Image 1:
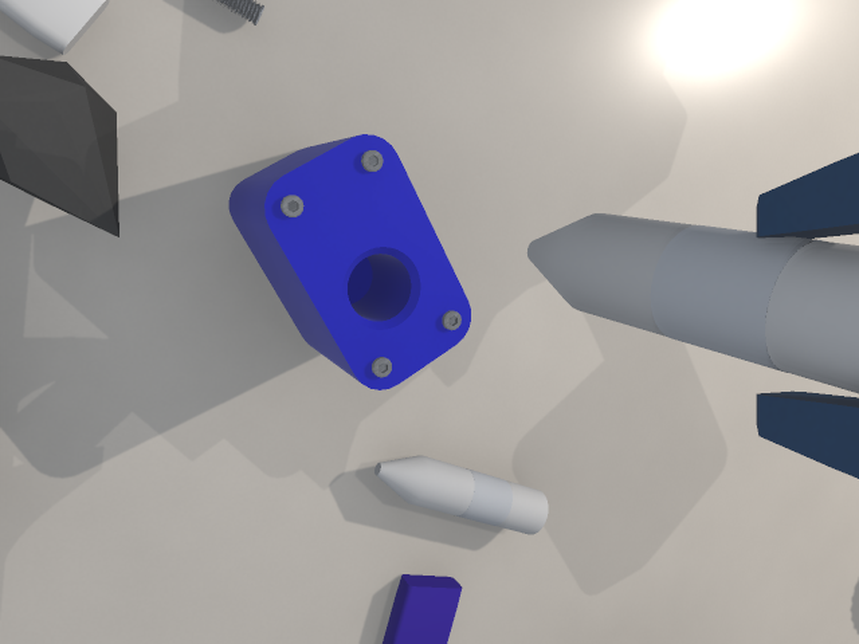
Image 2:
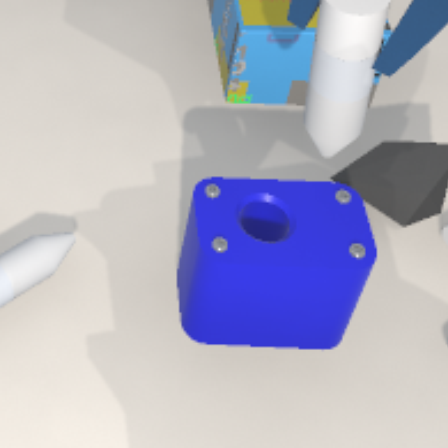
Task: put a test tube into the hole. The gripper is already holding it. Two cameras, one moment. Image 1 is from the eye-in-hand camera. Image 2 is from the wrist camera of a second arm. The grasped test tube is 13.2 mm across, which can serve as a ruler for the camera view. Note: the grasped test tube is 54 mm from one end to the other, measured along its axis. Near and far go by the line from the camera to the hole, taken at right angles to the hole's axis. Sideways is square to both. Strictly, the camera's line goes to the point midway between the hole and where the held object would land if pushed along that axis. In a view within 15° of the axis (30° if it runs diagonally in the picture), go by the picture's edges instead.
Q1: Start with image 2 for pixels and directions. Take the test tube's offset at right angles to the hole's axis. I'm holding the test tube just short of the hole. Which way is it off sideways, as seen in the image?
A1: Right.

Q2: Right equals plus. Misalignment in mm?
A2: 10 mm

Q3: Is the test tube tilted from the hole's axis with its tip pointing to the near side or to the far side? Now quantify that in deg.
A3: far side, 7°

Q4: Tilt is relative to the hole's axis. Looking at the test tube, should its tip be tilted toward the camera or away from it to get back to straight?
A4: toward

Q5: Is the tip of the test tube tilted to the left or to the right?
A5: The tip is tilted to the right.

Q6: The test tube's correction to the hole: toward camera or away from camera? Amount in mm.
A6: Away from camera, 9 mm.

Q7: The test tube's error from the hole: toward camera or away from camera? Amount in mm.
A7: Toward camera, 9 mm.
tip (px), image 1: (535, 250)
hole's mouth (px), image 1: (382, 288)
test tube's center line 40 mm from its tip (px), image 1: (802, 307)
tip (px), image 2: (327, 152)
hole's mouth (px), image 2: (265, 217)
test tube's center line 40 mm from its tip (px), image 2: (347, 38)
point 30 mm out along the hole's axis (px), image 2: (286, 146)
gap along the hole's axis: 42 mm
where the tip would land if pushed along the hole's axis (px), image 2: (292, 255)
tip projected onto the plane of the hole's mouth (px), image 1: (418, 235)

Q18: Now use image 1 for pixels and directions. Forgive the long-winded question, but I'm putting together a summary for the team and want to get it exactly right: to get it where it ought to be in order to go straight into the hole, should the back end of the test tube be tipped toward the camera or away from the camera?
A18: Toward

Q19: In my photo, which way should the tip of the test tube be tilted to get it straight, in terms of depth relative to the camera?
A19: Away from the camera
